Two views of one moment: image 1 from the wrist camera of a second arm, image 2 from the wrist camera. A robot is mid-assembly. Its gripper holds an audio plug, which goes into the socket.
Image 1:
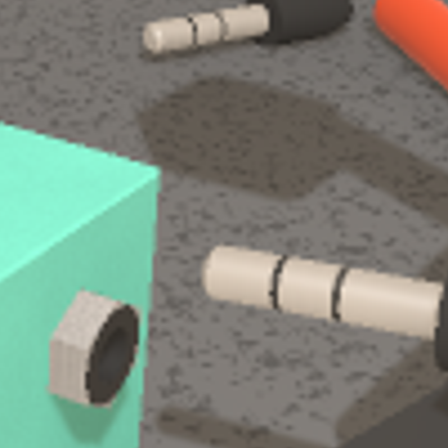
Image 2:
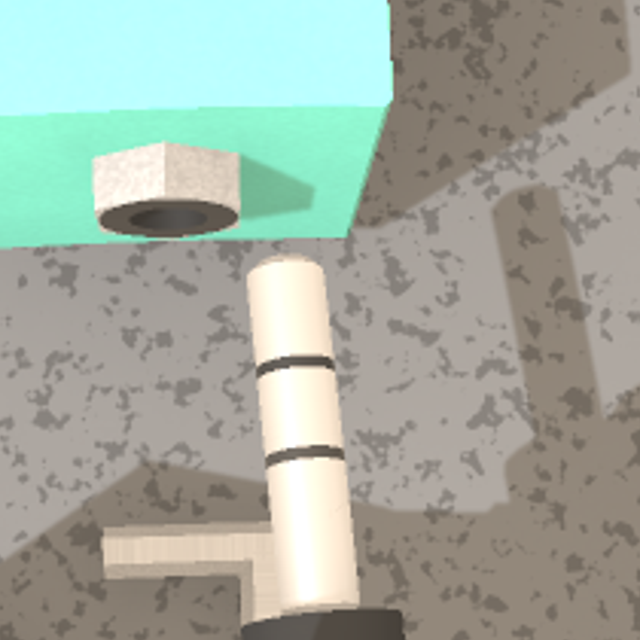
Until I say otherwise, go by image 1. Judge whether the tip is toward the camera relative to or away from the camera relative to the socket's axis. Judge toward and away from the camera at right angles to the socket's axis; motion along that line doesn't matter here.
away
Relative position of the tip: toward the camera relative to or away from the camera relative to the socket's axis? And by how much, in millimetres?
3.4 mm away
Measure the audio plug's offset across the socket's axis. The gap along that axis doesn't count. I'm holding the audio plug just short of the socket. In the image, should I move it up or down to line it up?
down
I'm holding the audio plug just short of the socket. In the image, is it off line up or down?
up
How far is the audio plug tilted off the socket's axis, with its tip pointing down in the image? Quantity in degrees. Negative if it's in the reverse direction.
7
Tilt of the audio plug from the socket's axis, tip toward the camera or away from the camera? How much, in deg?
0 degrees
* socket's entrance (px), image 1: (112, 355)
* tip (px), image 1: (209, 270)
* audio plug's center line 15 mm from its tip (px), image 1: (328, 291)
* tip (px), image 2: (283, 263)
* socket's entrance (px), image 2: (168, 218)
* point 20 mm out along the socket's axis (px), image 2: (172, 436)
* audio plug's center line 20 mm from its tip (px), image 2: (309, 497)
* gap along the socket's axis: 6.9 mm
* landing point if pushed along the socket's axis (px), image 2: (281, 185)
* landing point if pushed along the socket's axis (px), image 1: (158, 254)
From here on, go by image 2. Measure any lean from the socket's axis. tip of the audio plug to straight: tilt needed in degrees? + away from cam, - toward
-6°
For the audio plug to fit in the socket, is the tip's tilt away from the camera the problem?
Yes
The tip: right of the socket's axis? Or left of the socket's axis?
right
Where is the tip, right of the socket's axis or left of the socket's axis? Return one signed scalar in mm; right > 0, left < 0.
9.8
